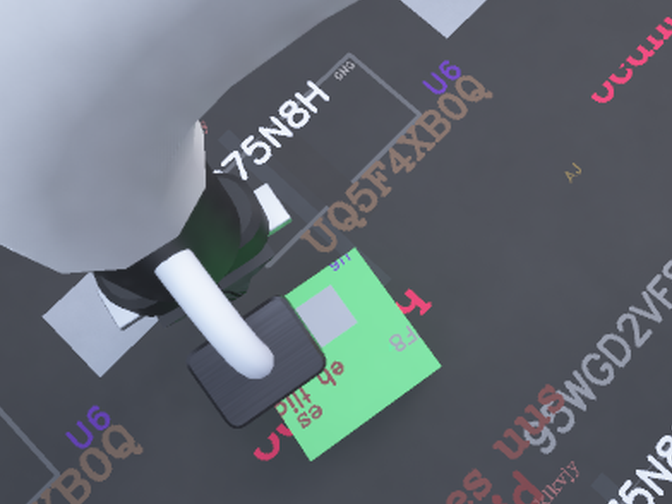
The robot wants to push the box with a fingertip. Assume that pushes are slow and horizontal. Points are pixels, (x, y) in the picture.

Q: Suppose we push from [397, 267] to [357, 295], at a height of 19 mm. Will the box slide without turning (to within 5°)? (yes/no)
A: no
